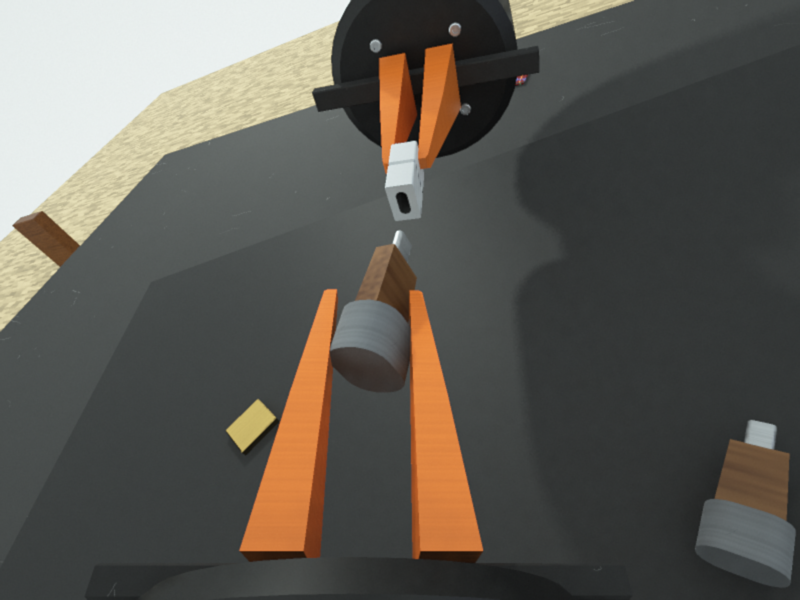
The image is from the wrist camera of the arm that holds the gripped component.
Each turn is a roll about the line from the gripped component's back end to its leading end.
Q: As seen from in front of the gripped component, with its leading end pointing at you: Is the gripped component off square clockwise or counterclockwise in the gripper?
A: clockwise
